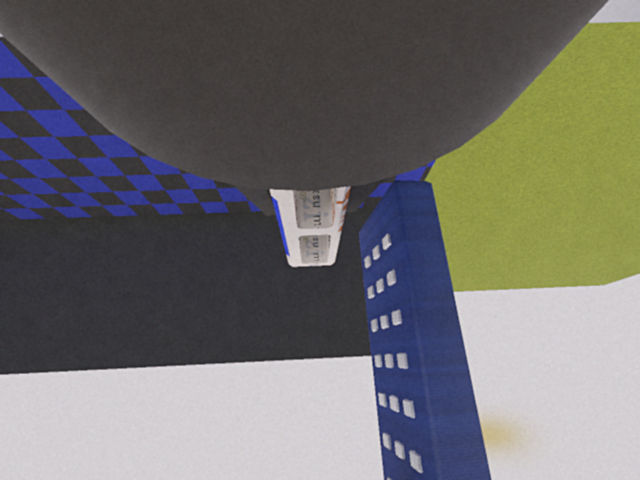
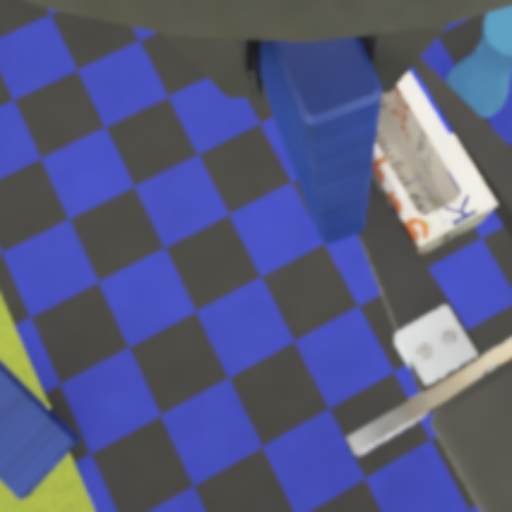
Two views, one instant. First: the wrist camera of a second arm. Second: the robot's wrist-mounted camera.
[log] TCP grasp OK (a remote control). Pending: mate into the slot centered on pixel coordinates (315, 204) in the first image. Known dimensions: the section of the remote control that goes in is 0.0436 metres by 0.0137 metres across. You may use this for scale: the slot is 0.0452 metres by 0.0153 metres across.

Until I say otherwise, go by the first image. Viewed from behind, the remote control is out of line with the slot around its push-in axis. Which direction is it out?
Clockwise

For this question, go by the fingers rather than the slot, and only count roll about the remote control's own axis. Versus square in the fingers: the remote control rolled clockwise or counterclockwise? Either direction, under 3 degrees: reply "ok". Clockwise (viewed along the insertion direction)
Counterclockwise

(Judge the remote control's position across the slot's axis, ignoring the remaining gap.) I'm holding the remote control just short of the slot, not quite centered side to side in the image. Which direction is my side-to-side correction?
Leftward.

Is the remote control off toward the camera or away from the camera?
away from the camera

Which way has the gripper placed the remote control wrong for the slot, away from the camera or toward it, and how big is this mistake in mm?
Away from the camera, 9.0 mm.
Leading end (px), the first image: (389, 209)
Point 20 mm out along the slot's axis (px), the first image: (318, 256)
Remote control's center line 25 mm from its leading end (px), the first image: (398, 274)
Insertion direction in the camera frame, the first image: [-0.05, -0.93, 0.35]
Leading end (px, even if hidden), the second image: (318, 173)
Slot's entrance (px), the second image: (405, 145)
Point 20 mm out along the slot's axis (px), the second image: (411, 123)
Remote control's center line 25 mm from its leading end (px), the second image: (315, 149)
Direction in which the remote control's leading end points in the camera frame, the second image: [-0.01, 0.29, 0.96]
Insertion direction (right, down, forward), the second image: [-0.01, 0.29, 0.96]
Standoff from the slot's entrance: 1.0 mm
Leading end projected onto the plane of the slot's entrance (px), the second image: (318, 174)
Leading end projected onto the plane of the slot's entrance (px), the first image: (389, 207)

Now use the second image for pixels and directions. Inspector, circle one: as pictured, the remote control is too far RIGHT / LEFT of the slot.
Left

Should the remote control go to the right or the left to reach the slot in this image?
The right
